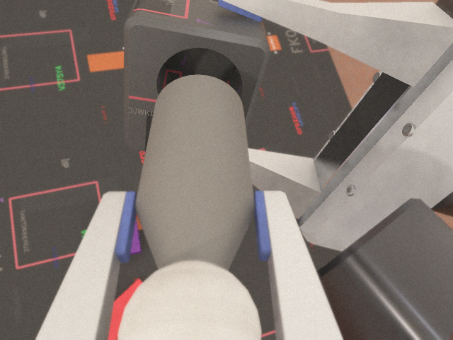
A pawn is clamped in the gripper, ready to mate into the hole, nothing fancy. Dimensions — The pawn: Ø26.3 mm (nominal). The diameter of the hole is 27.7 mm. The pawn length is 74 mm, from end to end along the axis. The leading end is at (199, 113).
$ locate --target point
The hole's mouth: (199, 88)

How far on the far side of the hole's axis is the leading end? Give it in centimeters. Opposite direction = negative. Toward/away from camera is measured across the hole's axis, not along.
0.05
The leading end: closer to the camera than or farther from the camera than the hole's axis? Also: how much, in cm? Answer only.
Farther, 0.05 cm
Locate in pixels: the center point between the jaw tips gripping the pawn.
(195, 195)
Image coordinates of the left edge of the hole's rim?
(156, 86)
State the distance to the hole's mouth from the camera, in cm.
11.3 cm
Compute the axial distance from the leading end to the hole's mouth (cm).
1.28 cm
